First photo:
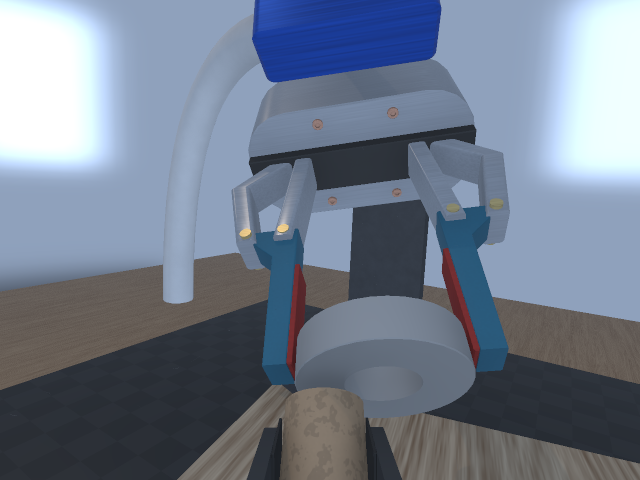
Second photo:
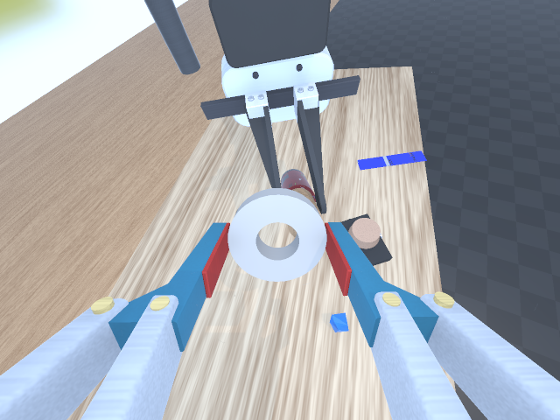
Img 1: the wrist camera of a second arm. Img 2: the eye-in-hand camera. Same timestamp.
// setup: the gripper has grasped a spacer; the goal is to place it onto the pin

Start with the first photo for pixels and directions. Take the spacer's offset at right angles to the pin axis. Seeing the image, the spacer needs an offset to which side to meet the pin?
The left

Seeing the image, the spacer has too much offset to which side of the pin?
The right
